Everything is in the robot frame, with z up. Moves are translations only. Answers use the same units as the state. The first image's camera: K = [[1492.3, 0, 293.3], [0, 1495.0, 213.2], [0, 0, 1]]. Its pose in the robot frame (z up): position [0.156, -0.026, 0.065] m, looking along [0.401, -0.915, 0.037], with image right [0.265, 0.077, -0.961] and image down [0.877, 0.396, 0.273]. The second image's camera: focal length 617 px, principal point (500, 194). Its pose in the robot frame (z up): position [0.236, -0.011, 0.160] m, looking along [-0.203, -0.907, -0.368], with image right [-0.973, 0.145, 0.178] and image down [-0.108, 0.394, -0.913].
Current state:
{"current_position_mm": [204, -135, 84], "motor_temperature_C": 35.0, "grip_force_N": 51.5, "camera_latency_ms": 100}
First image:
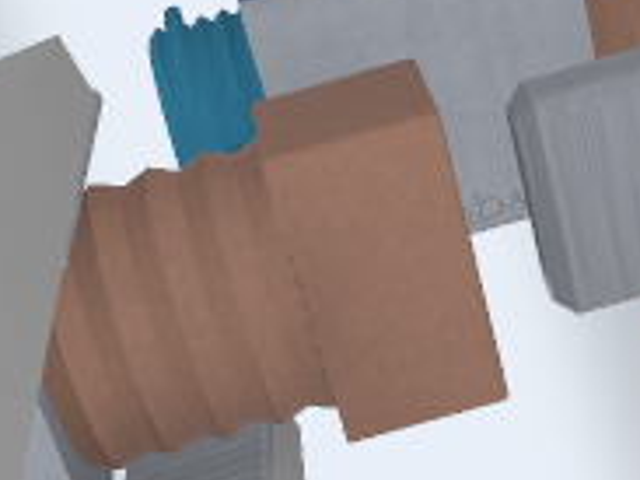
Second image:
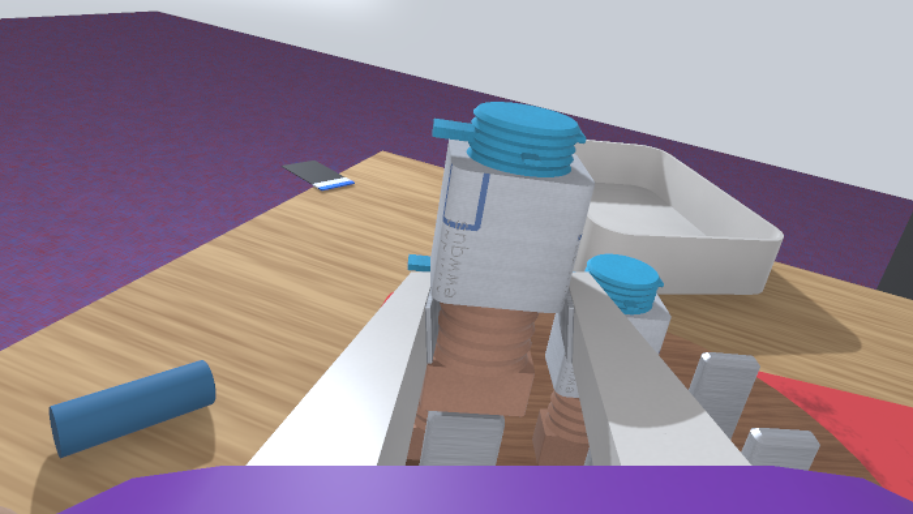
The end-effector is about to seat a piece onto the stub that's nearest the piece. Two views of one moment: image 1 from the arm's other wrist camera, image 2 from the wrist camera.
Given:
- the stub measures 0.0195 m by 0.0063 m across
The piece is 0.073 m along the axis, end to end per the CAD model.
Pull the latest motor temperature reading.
35.0 C
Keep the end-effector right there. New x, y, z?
[204, -135, 84]
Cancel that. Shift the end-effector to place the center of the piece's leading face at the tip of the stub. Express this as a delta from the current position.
[0, 0, -6]
